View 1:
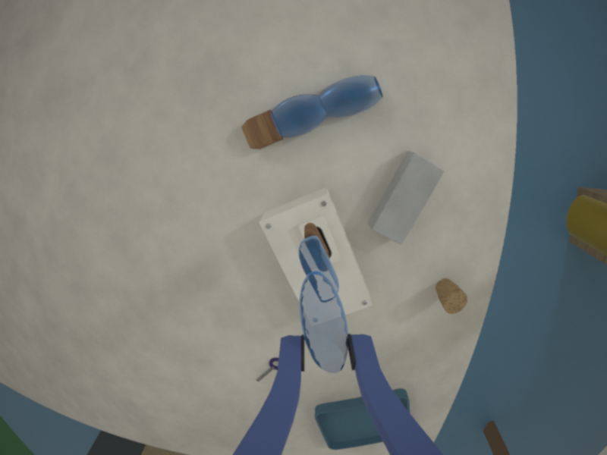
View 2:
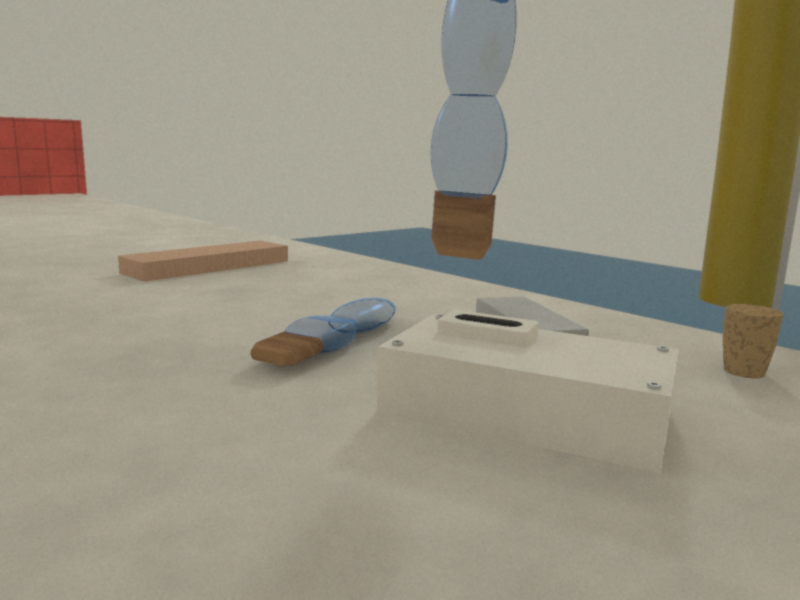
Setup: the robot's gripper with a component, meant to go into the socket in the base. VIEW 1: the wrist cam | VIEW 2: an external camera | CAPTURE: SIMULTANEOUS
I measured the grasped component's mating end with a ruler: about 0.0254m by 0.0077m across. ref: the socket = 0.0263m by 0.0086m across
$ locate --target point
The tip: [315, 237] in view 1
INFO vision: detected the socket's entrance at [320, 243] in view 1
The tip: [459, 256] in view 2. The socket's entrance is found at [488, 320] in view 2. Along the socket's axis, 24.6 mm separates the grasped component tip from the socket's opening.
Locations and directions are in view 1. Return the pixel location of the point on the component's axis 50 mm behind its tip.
[319, 273]
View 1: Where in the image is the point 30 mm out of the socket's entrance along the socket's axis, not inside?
[321, 260]
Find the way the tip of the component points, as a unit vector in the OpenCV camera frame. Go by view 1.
[0.00, -0.33, 0.94]
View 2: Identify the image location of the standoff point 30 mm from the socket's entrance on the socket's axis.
[492, 247]
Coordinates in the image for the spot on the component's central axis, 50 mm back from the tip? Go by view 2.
[470, 130]
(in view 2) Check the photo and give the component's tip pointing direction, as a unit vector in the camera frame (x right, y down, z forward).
[-0.06, 0.97, 0.22]
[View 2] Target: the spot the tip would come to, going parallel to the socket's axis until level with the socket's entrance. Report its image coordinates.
[456, 314]
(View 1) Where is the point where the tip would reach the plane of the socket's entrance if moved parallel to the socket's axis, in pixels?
[315, 225]
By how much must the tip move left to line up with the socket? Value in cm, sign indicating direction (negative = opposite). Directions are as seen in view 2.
-1.30
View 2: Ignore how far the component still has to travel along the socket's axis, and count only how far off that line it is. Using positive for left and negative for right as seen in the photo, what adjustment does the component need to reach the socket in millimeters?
-13.0 mm
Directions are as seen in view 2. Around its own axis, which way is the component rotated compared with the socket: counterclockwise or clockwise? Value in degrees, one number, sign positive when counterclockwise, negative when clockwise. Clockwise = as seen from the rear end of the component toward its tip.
2
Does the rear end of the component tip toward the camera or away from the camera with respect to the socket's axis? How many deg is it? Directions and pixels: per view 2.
away, 1°
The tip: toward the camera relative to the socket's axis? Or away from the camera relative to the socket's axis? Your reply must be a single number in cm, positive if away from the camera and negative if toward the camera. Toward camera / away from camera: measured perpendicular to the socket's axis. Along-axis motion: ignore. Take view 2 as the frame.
0.68
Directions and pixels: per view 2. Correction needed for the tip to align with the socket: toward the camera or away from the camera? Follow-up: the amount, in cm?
toward, 0.68 cm
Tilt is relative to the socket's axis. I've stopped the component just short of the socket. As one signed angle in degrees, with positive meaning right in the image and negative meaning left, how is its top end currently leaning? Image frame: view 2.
2°
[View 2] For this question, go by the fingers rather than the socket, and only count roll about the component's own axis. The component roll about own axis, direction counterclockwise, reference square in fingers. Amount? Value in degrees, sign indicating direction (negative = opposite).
26
